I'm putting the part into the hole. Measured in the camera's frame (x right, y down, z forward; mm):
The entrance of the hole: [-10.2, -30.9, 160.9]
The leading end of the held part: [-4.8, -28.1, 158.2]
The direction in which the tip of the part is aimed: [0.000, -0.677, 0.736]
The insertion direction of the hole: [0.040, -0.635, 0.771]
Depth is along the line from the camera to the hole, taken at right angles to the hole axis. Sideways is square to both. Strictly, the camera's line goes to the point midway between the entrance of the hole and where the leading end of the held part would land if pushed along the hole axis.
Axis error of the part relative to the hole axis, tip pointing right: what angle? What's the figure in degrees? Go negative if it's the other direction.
-3
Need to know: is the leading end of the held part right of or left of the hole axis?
Right
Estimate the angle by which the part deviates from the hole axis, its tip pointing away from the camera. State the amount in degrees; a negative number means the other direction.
-3
